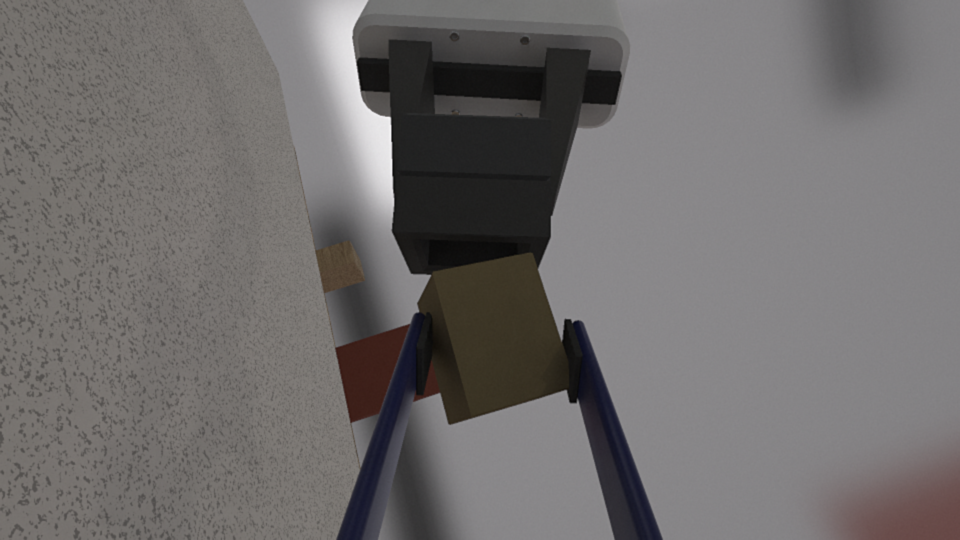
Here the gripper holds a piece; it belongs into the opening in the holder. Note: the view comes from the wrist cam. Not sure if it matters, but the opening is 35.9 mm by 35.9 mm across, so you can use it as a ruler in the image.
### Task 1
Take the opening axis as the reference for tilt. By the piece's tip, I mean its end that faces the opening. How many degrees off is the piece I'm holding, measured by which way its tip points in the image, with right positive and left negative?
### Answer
-18°
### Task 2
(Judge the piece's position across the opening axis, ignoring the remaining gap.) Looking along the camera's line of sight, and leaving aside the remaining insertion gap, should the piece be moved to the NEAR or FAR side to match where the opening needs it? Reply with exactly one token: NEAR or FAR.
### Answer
FAR
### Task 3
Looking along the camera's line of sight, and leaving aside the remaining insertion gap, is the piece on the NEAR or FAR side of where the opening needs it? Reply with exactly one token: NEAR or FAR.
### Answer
NEAR
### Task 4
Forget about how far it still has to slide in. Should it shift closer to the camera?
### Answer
No
